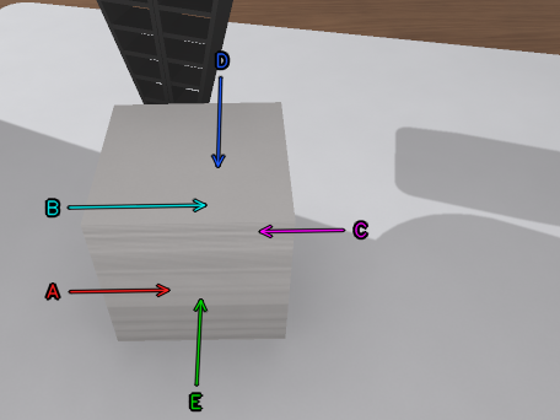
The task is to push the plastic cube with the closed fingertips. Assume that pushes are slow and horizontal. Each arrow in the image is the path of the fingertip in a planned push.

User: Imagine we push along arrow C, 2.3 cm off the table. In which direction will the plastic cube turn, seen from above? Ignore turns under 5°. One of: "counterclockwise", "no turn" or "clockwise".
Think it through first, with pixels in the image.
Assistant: The push goes from (343, 230) to (260, 231).
In the image, it goes mostly left.
The center of mass is at (199, 221). Projected to the push's height, it's at (200, 231).
The push's line passes through the center of mass.
Pushing left, through the center of mass, slides it with almost no turn.
Answer: no turn
